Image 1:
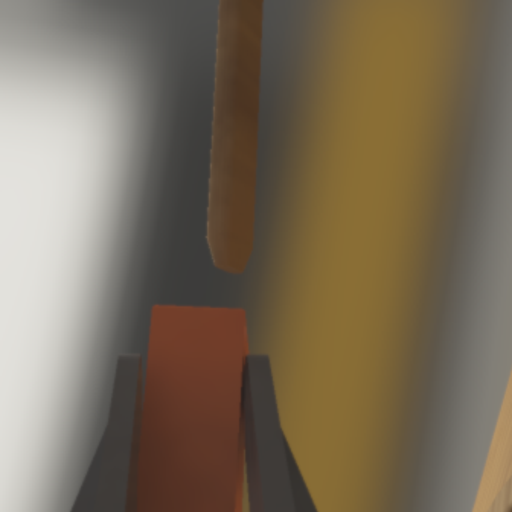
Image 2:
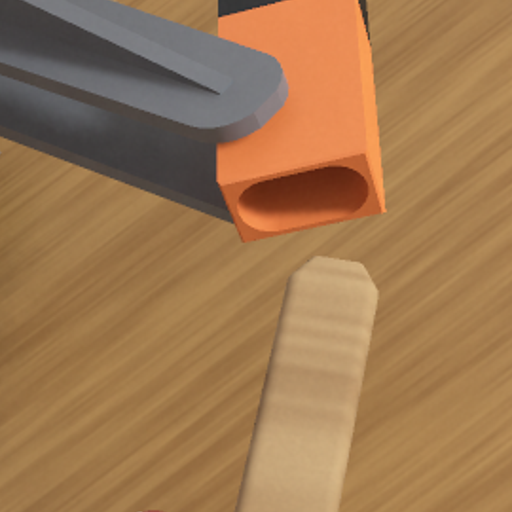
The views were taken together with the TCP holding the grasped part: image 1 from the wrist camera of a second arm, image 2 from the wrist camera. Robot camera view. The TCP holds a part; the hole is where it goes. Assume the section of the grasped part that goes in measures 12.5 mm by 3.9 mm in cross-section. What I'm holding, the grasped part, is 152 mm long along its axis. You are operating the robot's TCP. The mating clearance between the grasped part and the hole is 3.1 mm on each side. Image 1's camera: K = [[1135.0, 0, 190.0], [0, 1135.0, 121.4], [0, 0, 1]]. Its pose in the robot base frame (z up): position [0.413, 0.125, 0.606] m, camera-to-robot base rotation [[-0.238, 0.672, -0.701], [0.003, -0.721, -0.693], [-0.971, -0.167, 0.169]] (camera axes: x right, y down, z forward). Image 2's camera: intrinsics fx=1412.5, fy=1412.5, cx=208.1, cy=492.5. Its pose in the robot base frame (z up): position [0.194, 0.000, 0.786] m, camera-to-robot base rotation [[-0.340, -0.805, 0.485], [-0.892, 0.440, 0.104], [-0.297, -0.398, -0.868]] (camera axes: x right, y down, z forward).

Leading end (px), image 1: (229,269)
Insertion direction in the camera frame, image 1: [-0.07, 0.88, -0.47]
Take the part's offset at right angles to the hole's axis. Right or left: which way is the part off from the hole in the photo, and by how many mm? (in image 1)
Right, 3.2 mm
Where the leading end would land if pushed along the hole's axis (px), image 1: (225,339)
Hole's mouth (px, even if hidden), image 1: (203,330)
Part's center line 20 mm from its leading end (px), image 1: (235,140)
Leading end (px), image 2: (337,264)
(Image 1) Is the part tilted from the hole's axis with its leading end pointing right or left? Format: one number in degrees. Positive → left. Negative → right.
-0.7
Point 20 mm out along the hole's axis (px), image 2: (307,307)
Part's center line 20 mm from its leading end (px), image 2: (313,382)
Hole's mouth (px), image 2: (302,199)
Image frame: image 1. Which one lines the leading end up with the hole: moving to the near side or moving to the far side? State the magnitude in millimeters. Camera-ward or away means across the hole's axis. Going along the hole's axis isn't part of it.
Near side, 3.6 mm
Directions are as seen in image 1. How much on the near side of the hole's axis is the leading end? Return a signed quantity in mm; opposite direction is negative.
-3.6
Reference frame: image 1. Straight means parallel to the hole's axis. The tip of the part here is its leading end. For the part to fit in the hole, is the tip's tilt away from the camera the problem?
Yes
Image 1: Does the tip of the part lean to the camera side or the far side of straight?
It leans to the far side, by 12.1°.
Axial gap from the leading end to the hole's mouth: 10.8 mm
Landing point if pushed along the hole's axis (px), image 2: (334,207)
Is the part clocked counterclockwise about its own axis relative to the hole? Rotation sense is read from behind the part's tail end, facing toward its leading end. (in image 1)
No
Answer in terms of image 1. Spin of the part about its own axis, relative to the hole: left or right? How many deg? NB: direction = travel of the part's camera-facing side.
Left, 17.8 degrees
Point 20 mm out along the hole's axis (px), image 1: (212,202)
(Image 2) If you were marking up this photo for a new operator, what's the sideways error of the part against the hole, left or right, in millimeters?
Right, 4.3 mm
